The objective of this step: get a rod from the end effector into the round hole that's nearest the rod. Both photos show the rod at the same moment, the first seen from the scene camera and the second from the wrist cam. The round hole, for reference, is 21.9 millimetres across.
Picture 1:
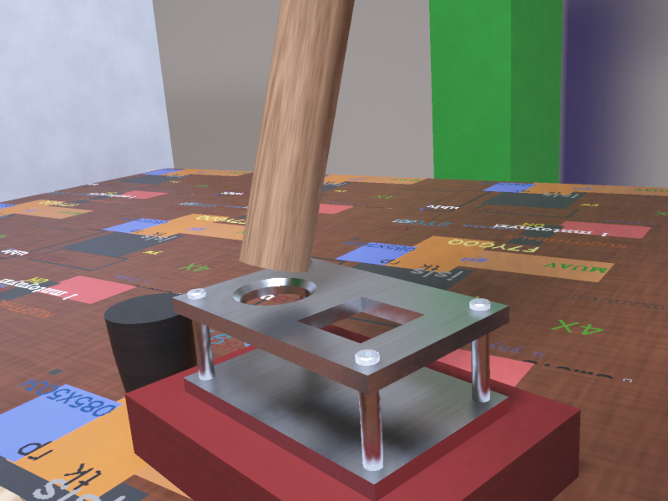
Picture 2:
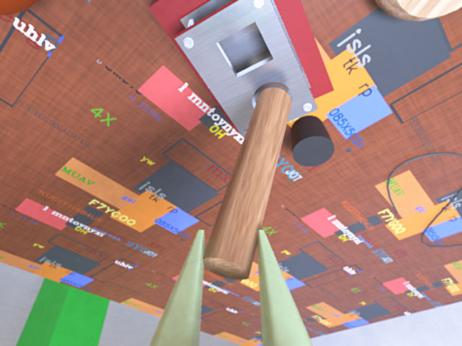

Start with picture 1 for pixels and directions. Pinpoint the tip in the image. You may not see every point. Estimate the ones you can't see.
(274, 265)
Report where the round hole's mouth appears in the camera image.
(274, 290)
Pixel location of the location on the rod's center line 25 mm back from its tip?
(288, 181)
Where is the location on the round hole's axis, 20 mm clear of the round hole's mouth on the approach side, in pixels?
(268, 227)
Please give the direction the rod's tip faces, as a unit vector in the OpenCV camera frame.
[-0.17, 0.98, 0.09]
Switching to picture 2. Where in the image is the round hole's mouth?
(272, 100)
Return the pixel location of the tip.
(274, 101)
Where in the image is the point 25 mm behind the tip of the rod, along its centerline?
(266, 129)
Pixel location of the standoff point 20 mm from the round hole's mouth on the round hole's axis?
(275, 118)
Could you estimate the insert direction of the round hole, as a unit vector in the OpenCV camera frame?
[0.00, -0.72, 0.69]
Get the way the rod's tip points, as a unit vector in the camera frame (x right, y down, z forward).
[0.27, -0.77, 0.58]
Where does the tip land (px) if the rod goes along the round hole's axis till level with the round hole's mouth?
(273, 92)
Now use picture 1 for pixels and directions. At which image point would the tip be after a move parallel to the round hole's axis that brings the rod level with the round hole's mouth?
(277, 296)
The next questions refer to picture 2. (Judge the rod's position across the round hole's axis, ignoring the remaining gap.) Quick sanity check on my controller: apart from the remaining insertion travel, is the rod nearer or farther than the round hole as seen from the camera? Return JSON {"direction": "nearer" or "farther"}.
{"direction": "nearer"}
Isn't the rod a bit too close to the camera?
Yes
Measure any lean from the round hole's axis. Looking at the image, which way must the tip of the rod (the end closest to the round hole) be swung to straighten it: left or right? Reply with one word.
left
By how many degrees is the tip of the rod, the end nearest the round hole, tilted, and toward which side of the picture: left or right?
17° to the right
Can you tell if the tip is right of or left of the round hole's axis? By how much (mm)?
1.4 mm right
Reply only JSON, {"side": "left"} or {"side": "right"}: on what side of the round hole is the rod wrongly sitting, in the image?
{"side": "right"}
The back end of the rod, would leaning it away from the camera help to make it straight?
No
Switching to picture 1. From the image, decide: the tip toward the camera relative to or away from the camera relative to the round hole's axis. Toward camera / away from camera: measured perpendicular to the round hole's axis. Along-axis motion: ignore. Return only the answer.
toward
